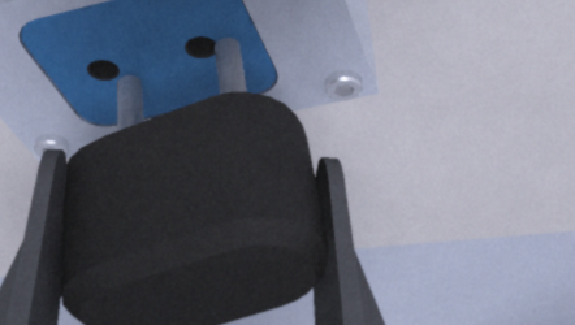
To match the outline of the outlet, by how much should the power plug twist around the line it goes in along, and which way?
Clockwise, 4°.

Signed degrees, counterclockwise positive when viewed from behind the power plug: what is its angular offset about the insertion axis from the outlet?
+4

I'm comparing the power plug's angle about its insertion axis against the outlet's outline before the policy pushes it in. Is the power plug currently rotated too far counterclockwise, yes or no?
Yes.

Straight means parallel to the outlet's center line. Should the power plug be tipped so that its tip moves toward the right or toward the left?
Its tip should move toward the right.

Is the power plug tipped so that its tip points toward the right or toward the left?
Its tip points toward the left.

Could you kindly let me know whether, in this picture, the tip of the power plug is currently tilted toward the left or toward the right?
The tip is tilted toward the left.

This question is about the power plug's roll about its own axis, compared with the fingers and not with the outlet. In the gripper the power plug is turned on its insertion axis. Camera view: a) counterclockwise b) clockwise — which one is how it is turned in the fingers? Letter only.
a

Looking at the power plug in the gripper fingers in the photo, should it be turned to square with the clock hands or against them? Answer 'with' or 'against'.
with

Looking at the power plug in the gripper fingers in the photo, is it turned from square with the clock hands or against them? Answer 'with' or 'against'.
against

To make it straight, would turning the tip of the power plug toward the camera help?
Yes

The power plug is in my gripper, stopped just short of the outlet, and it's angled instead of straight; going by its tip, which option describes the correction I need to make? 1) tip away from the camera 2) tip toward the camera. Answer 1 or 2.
2

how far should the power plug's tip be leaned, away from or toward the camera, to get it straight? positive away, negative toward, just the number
-3°

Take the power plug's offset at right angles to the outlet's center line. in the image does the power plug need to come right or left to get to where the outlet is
left

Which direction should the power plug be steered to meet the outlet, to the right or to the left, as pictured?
It should be steered to the left.

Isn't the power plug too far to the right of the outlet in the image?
Yes

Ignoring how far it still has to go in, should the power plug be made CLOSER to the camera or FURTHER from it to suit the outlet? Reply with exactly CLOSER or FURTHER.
FURTHER
